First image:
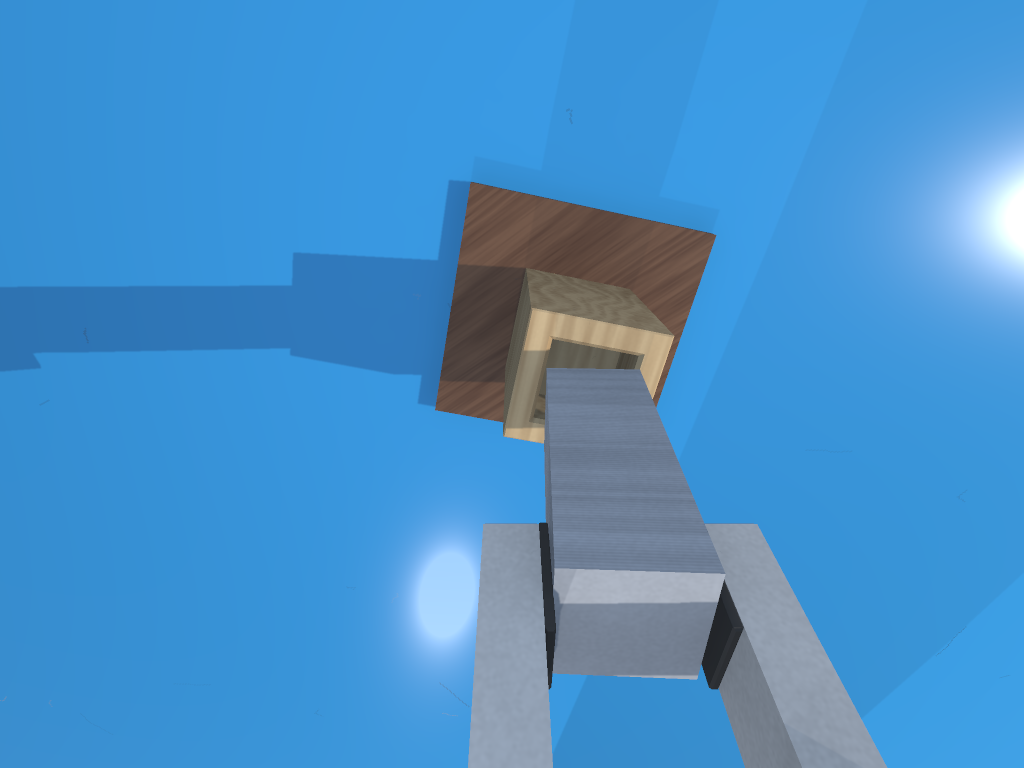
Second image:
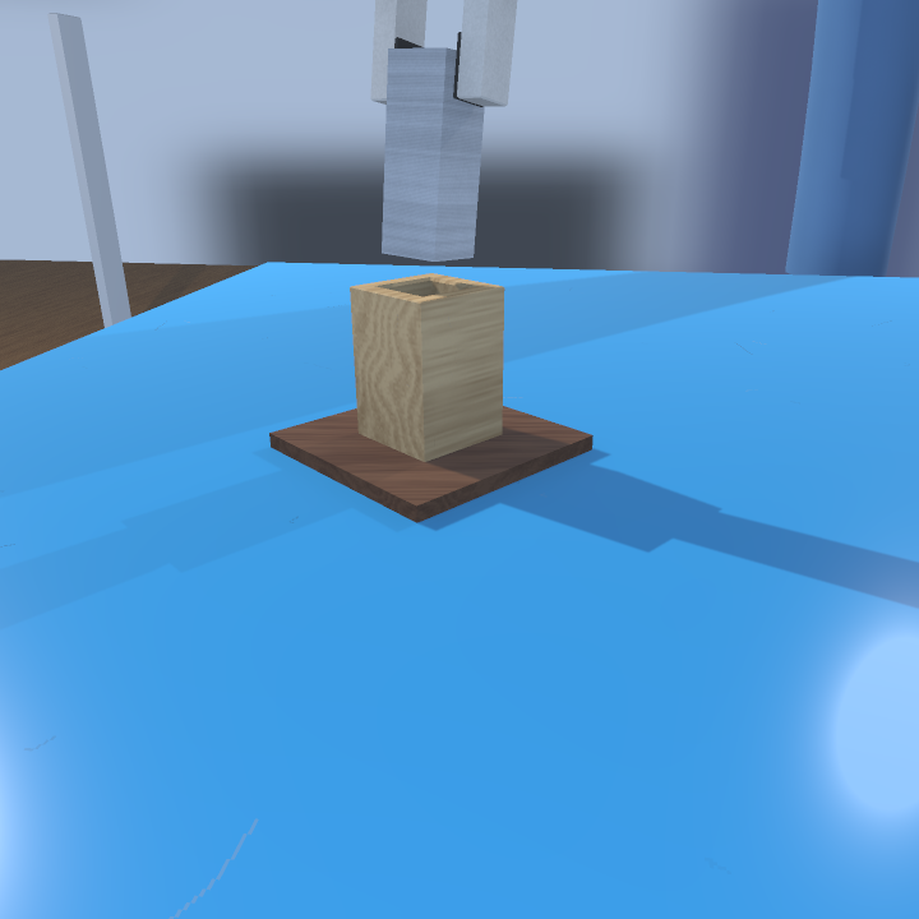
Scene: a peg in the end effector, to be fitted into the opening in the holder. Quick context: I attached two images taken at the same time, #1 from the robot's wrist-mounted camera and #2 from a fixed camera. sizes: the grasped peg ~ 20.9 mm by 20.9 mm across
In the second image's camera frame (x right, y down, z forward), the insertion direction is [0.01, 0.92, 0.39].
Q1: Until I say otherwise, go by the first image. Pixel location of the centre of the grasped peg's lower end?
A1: (589, 408)

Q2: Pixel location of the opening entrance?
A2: (585, 389)

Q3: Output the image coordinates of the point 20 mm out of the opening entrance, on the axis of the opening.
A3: (597, 426)

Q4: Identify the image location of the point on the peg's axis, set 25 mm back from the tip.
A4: (602, 474)

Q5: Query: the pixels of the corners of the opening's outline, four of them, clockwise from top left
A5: (552, 340), (639, 357), (615, 433), (533, 419)

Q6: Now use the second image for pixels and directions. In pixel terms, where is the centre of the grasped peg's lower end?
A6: (428, 255)

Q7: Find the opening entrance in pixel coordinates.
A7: (426, 286)

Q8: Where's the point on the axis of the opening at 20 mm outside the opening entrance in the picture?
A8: (425, 222)

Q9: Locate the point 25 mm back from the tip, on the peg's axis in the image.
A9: (432, 172)

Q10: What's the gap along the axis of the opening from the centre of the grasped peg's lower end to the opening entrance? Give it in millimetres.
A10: 9.6 mm

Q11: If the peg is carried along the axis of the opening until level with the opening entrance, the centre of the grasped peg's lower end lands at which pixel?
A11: (428, 285)

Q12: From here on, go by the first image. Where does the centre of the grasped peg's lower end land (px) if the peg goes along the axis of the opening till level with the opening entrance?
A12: (584, 392)

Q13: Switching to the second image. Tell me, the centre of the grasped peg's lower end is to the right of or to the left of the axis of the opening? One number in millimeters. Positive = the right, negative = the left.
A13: 0.6

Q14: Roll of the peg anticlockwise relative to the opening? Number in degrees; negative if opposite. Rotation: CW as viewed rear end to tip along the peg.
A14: 11

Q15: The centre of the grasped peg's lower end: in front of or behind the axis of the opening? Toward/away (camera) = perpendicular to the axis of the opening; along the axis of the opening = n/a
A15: behind

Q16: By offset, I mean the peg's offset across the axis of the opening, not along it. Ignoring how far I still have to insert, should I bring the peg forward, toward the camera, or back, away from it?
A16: I should bring it forward.

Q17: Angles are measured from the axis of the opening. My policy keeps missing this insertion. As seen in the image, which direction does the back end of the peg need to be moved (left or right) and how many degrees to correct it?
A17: Left, 4 degrees

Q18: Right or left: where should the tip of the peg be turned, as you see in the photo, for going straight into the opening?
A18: right

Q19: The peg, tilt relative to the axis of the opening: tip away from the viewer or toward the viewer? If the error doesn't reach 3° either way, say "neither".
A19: neither

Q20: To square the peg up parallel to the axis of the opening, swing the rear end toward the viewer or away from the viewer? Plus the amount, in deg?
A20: 2° toward
